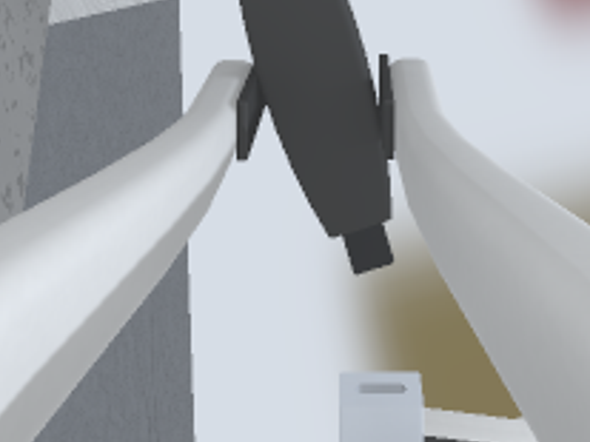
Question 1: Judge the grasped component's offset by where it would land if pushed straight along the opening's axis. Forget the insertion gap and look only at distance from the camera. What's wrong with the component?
Too far from the camera.
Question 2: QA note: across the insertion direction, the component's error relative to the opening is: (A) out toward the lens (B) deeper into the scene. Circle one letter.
B
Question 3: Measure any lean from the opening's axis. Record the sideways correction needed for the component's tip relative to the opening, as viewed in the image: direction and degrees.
Left, 17°
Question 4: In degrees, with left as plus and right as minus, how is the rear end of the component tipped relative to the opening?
+17°
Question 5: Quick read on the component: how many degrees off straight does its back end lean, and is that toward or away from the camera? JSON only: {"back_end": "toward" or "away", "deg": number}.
{"back_end": "away", "deg": 3}
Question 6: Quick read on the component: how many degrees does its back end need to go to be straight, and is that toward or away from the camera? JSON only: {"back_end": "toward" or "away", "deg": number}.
{"back_end": "toward", "deg": 3}
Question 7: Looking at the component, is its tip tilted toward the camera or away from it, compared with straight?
toward
